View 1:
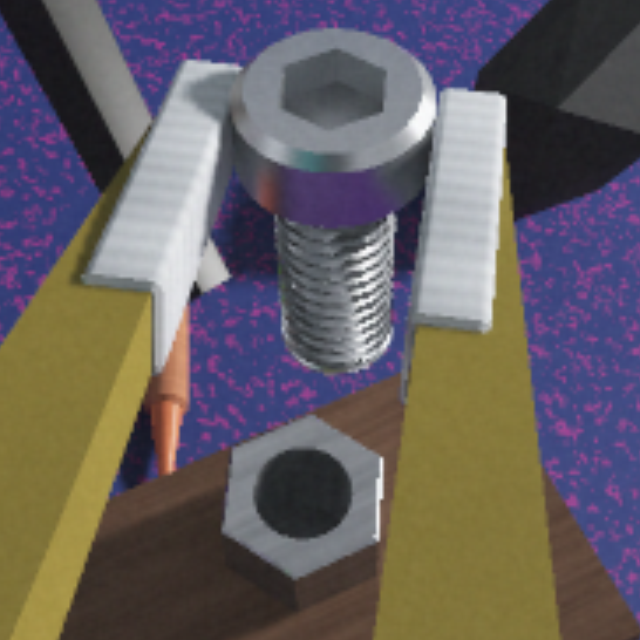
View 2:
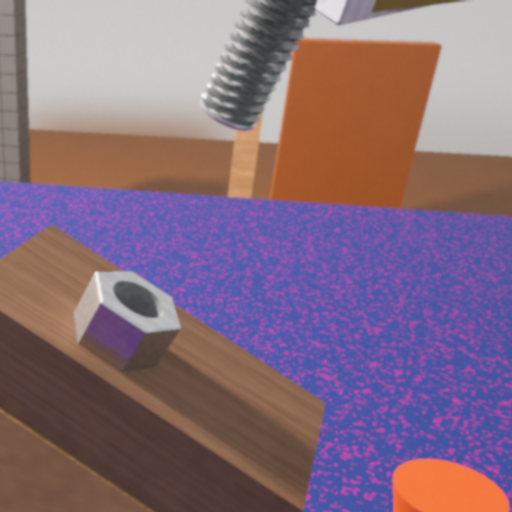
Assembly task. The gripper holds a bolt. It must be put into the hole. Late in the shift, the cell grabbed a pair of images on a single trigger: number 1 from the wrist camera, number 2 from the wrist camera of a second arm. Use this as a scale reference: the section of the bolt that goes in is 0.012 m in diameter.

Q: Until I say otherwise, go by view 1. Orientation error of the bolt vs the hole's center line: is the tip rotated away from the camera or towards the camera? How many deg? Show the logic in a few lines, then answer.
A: Tip at (336,333)
30 mm back along its center line: (333,133)
If it were straight, that would be at (338,167)
The difference has a component of 35.4 px away from the camera
At about 8.79 px/mm, that's 35.4 / 8.79 = 4.0 mm
Its rear end leans asin(4.0 / 30) = 8° that way, so its tip points towards the camera
So: towards, 8 degrees
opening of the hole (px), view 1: (302,492)
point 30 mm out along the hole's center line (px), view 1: (299,383)
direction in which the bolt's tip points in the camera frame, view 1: [0.01, 0.66, 0.75]
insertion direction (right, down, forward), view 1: [0.00, 0.55, 0.84]
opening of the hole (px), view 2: (138,299)
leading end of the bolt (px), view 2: (227,114)
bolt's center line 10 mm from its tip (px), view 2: (252,63)
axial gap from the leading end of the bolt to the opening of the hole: 42.0 mm
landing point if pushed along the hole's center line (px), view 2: (128,286)
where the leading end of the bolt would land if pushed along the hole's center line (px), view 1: (335,495)

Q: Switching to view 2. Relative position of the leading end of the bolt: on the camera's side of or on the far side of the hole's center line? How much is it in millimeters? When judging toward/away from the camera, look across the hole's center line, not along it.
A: far side, 2.5 mm
